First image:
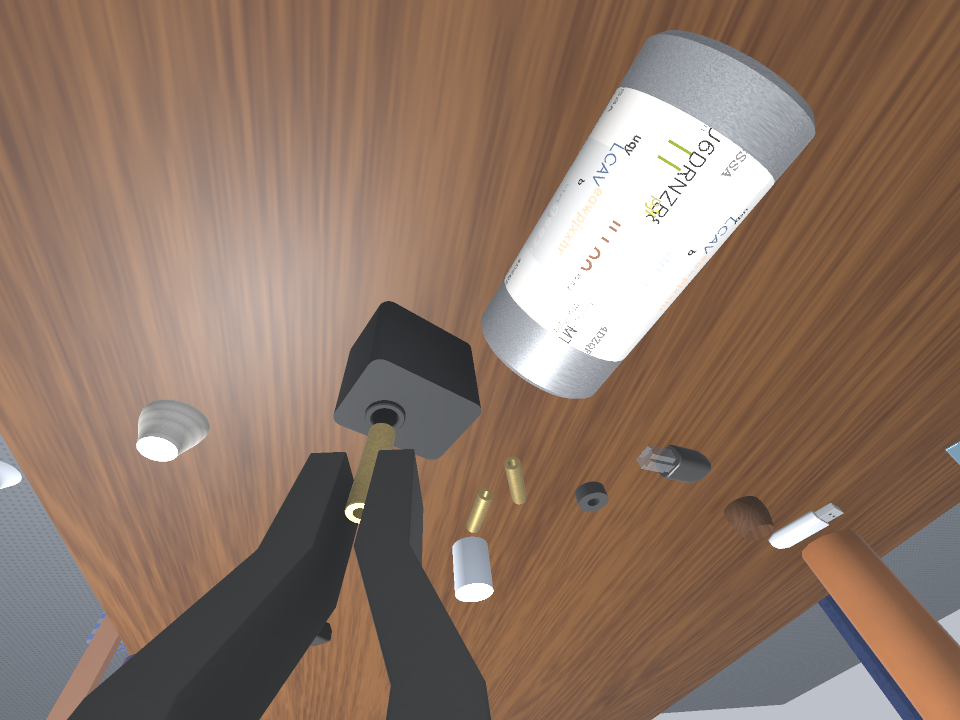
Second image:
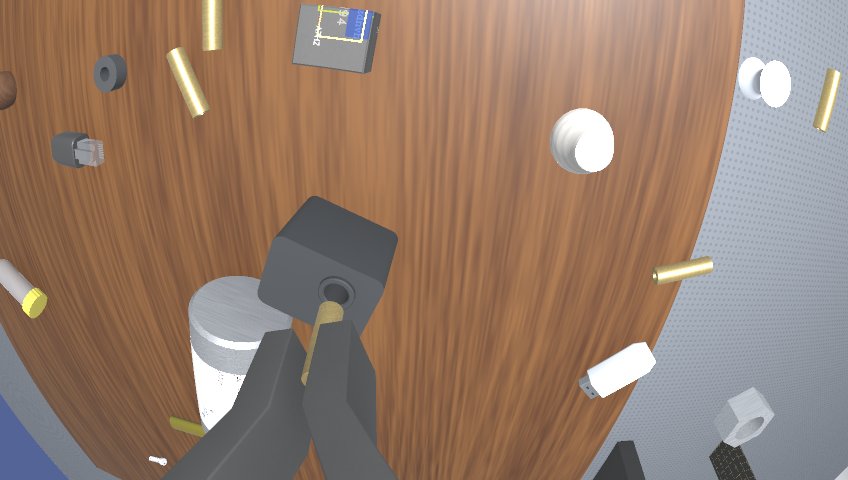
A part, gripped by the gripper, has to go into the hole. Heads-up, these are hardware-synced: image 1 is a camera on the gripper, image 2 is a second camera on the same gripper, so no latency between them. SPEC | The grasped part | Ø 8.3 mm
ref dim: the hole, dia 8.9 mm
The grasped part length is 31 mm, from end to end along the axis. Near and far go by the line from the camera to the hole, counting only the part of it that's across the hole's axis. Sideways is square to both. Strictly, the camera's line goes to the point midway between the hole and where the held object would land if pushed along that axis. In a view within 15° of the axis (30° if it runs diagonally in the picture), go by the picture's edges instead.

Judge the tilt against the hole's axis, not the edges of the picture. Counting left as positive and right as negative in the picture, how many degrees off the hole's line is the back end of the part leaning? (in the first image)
6°

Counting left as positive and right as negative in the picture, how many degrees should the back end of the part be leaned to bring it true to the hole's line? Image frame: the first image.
-6°

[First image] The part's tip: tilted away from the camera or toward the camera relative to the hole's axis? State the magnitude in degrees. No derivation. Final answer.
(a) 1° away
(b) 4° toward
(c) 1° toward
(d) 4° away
d

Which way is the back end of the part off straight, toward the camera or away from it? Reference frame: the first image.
Toward the camera, by 4°.

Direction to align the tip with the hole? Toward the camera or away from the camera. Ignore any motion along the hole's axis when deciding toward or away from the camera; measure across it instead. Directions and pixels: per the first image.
away

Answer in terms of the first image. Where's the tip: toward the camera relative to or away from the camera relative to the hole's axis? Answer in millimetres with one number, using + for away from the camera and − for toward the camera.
-1

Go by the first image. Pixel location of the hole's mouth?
(385, 419)

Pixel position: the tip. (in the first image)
(382, 433)

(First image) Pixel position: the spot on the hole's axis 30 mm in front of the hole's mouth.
(376, 495)

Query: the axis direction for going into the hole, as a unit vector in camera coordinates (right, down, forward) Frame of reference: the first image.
[-0.11, -0.58, 0.80]

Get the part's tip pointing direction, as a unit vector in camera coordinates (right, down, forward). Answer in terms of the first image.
[-0.02, -0.52, 0.86]

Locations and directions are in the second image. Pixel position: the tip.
(331, 310)

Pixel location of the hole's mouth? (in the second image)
(335, 295)

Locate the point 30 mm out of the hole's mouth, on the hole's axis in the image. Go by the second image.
(310, 353)

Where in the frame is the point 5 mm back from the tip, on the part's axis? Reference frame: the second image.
(328, 320)

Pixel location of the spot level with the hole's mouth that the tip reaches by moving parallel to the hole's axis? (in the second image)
(336, 297)

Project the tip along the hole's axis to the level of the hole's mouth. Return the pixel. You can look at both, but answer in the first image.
(384, 416)
